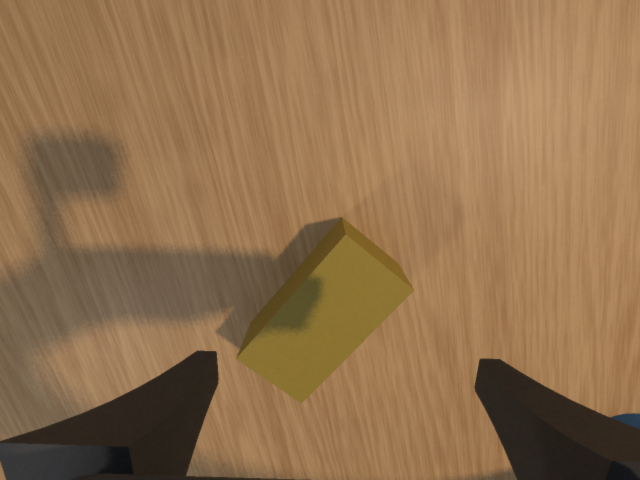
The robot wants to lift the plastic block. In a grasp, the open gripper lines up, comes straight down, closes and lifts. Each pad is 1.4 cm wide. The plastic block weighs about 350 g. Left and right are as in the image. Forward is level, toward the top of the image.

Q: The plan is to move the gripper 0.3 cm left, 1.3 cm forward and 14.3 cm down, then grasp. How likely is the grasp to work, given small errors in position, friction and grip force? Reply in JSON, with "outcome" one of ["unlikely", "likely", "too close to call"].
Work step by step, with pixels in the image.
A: Open fingertips: [269, 229] and [392, 232]
Their height above the table: 1.7 cm
Way in: clear.
The fingers overlap it by 3.4 cm from their tips.
They meet a corner or a slope.
That's too steep for friction to hold.
Answer: {"outcome": "unlikely"}
